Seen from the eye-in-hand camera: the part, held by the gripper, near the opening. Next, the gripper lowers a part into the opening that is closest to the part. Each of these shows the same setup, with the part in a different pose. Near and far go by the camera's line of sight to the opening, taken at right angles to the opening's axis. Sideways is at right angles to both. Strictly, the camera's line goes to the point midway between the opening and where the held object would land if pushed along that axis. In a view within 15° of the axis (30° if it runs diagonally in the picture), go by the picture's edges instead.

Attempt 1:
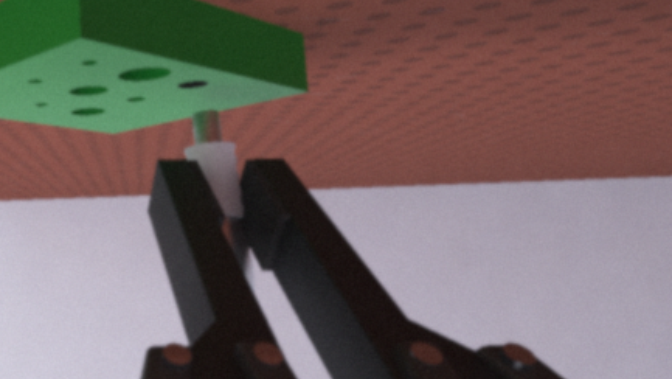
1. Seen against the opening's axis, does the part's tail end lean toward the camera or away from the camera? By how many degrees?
Toward, 3°
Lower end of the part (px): (205, 113)
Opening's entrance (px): (192, 84)

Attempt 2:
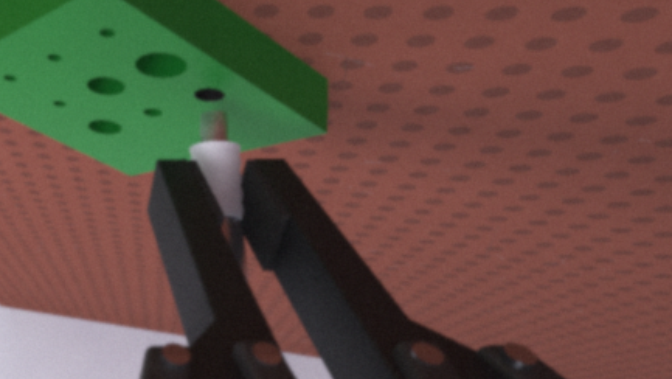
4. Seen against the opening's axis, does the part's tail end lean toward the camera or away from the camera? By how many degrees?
Away, 7°
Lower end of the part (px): (213, 114)
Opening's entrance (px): (209, 95)

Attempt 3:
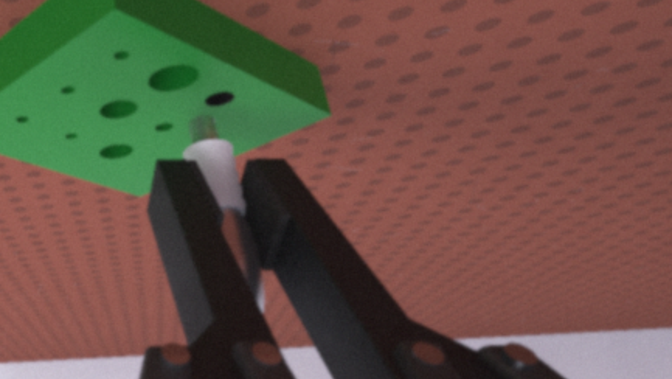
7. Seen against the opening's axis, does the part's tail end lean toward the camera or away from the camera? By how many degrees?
Toward, 3°
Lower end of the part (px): (201, 121)
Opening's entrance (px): (219, 99)

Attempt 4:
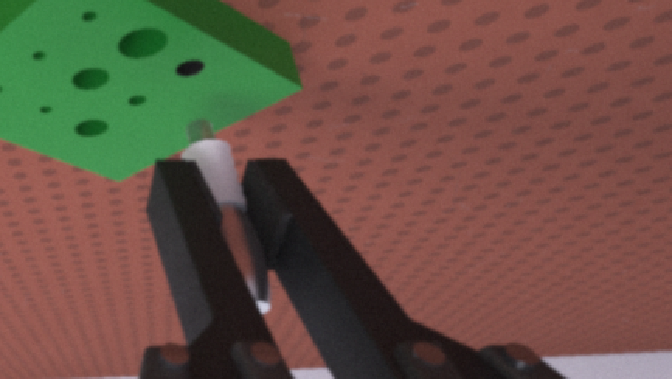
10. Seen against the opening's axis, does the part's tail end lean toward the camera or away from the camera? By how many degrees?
Toward, 6°
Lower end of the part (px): (198, 126)
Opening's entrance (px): (190, 68)

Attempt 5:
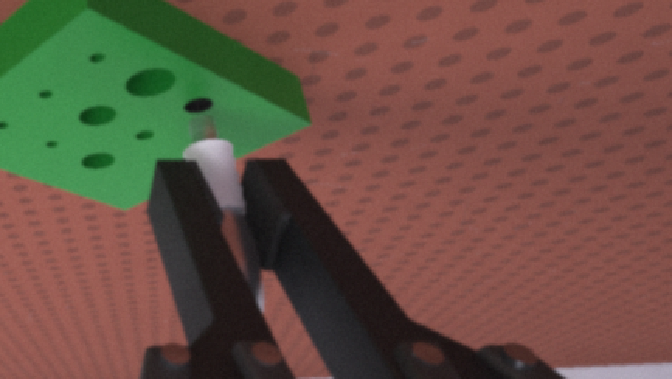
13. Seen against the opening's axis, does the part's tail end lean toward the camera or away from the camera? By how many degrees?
0°
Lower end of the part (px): (201, 121)
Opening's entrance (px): (198, 105)

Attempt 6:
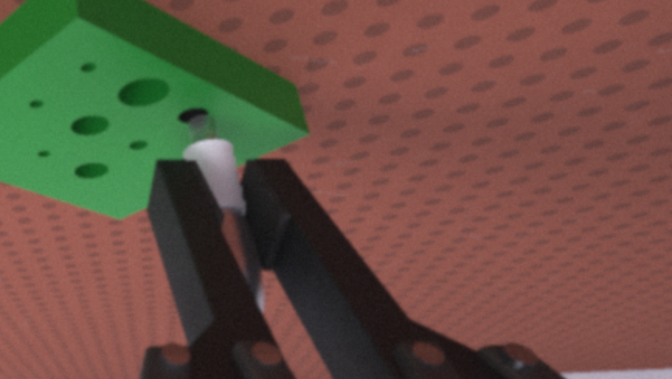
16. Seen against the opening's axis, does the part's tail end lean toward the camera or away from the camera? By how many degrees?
0°
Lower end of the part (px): (201, 121)
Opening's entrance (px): (193, 115)

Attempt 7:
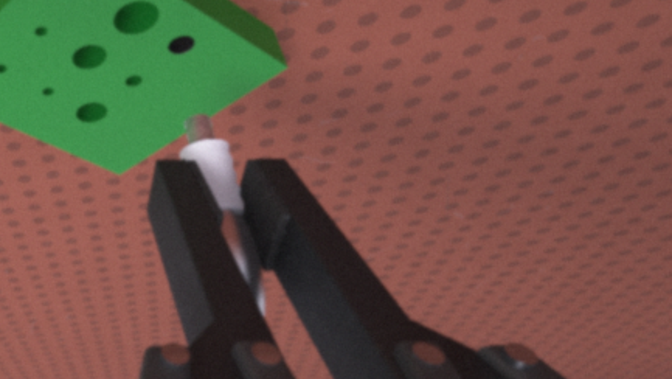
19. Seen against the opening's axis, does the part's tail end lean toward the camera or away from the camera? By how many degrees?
Away, 9°
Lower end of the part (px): (197, 119)
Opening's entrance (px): (181, 45)
